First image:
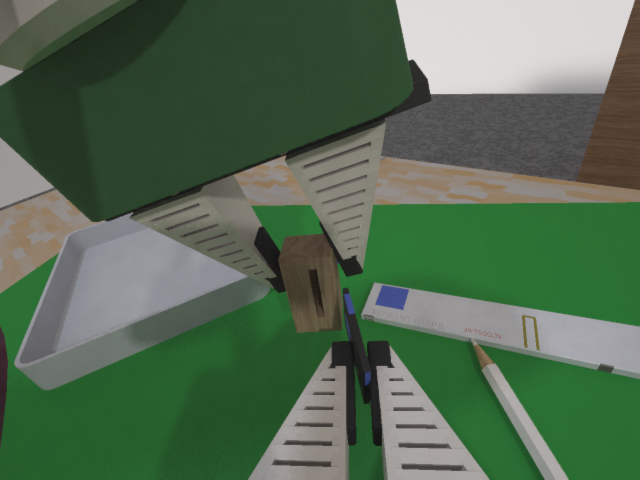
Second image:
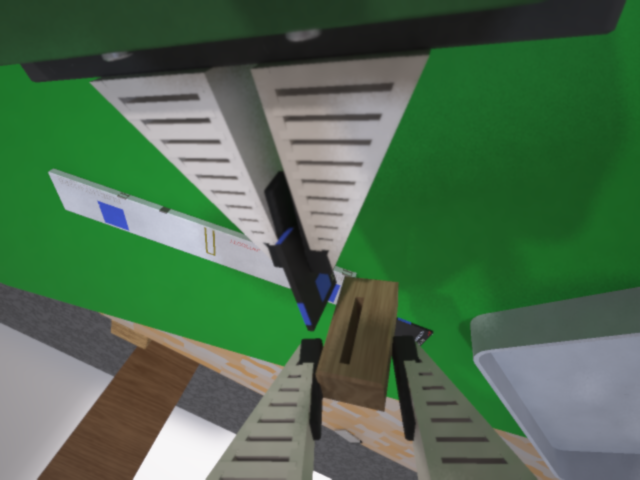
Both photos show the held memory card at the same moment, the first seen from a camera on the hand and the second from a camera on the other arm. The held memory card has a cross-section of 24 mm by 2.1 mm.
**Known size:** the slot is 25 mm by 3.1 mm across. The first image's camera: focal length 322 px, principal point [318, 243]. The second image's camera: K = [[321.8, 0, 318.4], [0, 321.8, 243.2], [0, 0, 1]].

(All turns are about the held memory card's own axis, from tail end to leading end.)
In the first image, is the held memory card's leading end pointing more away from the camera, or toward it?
Away

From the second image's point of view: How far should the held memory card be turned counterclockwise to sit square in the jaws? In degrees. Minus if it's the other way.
1

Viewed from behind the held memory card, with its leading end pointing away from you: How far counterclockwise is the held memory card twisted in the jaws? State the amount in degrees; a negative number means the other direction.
-1

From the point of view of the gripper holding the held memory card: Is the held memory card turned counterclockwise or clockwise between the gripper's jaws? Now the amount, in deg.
Clockwise, 1 degree
